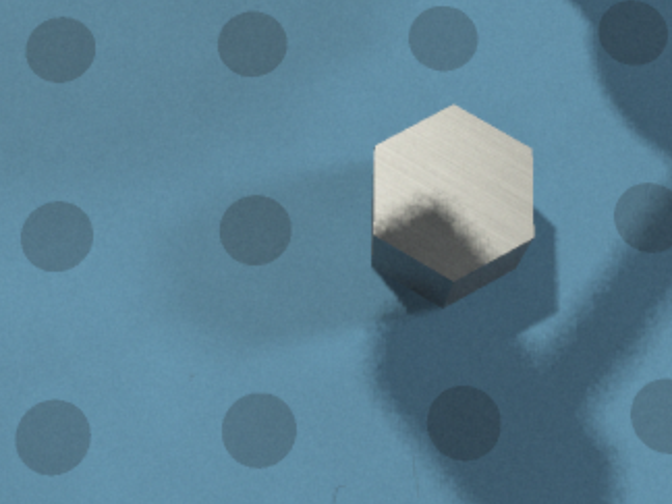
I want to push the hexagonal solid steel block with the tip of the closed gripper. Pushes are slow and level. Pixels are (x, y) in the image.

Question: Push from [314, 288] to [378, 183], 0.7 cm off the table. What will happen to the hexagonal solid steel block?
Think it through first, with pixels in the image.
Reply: In the image, it goes mostly up.
The center of mass is at [448, 210]. Projected to the push's height, it's at [445, 220].
The push's line passes left of the center of mass.
Pushing up, left of the center of mass, turns it clockwise.
Answer: It slides, and turns clockwise by about 20° (seen from above).
